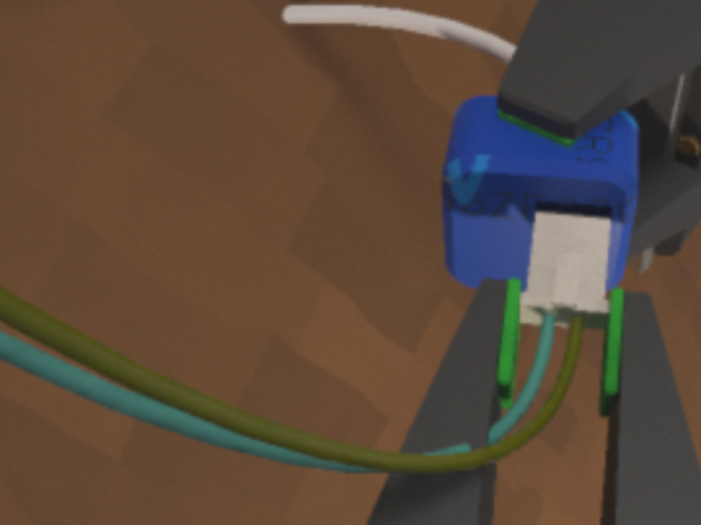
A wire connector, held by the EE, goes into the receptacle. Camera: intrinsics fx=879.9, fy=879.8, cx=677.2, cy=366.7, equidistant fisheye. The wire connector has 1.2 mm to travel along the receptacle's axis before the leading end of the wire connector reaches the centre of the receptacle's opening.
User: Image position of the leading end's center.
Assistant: (572, 224)
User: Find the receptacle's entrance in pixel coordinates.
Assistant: (572, 219)
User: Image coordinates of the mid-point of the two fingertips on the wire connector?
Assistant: (565, 300)
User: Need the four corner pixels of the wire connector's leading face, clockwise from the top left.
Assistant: (536, 211), (610, 218), (607, 238), (535, 231)
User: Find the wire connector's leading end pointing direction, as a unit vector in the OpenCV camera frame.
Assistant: [0.04, -0.95, 0.32]
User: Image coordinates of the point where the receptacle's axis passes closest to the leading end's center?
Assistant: (572, 224)
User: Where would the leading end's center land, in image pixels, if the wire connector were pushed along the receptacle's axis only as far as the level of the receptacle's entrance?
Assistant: (572, 219)
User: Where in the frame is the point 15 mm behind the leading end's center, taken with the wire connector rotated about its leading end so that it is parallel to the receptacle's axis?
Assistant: (568, 300)
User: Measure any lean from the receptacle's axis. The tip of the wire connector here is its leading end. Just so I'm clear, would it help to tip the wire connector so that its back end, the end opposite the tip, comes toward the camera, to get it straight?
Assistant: Yes
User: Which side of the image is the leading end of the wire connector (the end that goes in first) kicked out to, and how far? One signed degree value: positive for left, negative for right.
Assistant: -3°
